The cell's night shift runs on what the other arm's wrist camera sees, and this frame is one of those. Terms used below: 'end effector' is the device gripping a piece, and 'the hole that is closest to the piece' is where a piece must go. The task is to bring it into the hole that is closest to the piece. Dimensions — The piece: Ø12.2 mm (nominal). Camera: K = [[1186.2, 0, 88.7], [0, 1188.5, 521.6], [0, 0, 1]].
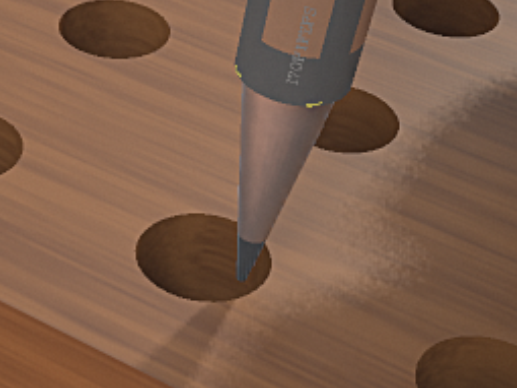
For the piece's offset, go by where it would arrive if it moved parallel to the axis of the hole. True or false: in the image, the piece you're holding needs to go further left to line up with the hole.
True

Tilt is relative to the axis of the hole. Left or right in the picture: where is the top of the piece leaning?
Right

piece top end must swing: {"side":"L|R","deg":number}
{"side":"L","deg":3}

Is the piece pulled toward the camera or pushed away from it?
pulled
